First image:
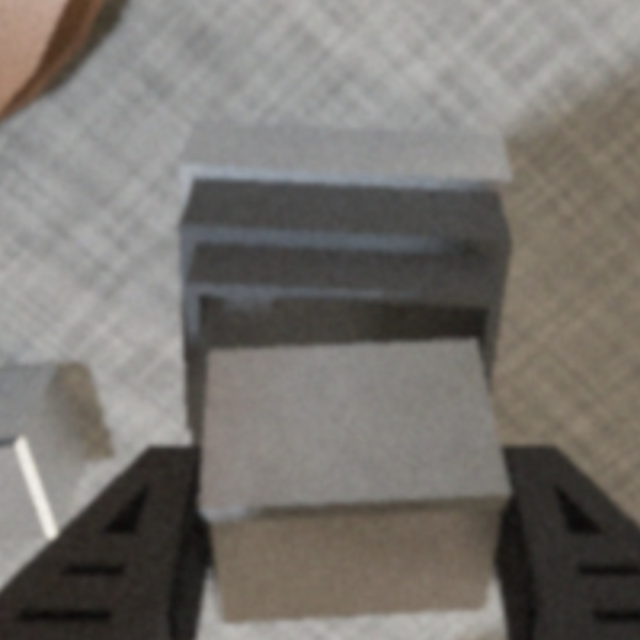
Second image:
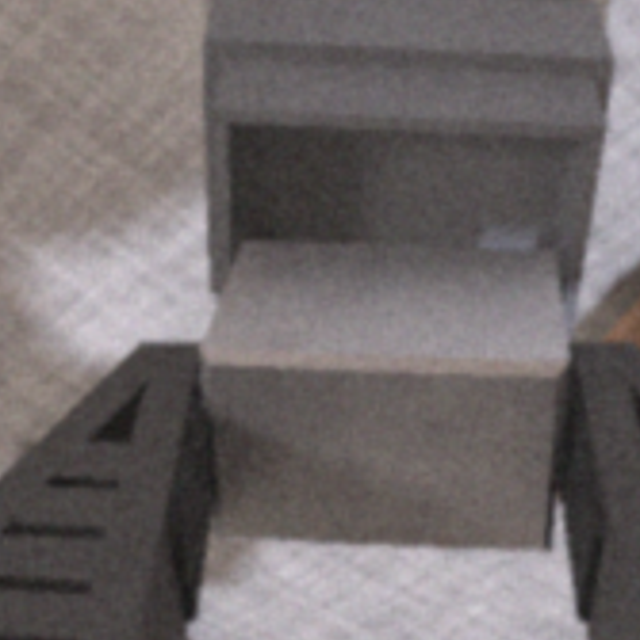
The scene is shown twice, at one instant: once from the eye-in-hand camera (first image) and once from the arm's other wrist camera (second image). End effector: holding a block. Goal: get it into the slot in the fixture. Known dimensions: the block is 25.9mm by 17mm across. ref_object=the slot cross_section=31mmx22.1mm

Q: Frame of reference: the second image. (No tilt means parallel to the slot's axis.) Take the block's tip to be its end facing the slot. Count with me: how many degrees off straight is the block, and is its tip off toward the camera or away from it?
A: 10.5 degrees, away from the camera.
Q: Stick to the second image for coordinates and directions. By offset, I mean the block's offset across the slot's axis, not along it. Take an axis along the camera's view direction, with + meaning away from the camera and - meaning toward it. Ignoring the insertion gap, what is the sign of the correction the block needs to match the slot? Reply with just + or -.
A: -
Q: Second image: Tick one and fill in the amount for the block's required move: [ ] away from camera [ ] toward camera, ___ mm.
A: Toward camera, 4 mm
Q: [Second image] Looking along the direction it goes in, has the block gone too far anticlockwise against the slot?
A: Yes
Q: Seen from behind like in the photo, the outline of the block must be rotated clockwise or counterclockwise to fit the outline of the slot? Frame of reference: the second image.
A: clockwise
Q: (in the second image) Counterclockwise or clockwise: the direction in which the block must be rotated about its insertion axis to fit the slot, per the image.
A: clockwise
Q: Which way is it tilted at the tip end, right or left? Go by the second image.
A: right
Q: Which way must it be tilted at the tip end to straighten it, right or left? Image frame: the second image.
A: left
